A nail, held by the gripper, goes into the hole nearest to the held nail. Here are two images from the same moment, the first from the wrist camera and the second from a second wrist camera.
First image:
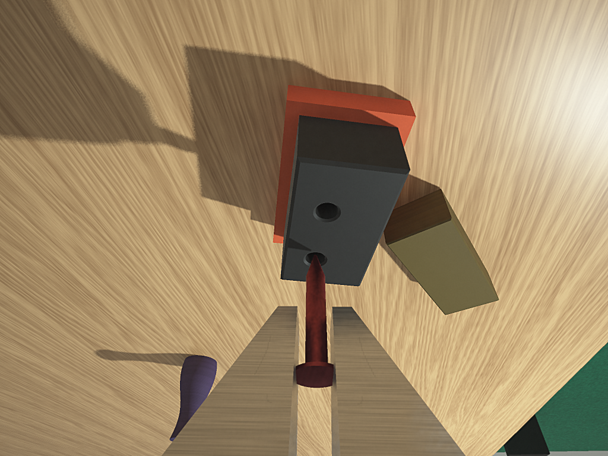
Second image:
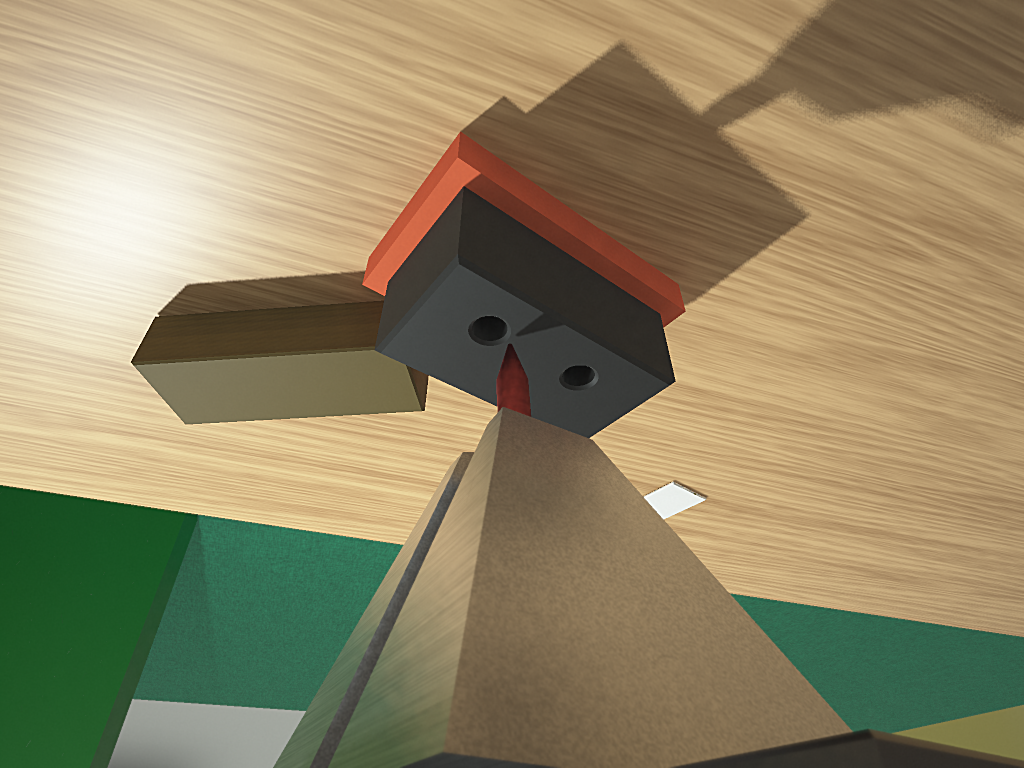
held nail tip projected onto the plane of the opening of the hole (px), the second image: (510, 338)
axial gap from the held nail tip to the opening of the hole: 0.2 cm
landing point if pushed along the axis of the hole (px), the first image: (315, 251)
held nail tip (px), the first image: (315, 255)
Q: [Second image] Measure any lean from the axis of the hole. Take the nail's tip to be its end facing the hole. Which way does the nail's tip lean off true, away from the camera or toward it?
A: Toward
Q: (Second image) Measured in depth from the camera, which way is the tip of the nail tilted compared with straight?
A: Toward the camera
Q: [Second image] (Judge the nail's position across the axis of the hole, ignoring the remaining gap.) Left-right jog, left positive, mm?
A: 4 mm
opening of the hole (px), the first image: (315, 259)
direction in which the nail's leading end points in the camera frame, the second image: [-0.05, -0.79, 0.61]
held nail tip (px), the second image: (510, 344)
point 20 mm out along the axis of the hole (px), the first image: (315, 311)
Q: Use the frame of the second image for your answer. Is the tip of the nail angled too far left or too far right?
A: Too far left
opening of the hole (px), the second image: (489, 331)
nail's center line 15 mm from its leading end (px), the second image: (513, 408)
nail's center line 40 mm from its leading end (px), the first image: (316, 374)
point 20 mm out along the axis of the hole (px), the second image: (487, 414)
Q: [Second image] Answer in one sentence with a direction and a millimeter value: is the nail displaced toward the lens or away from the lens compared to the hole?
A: It is displaced 2 mm away from the lens.
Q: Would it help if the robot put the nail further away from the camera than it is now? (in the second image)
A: No
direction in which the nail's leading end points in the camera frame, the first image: [0.01, -0.69, 0.72]
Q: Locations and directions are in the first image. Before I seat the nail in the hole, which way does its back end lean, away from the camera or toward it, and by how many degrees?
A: Toward the camera, by 3 degrees.
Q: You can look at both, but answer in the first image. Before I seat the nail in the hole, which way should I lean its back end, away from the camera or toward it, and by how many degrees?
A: Away from the camera, by 3 degrees.
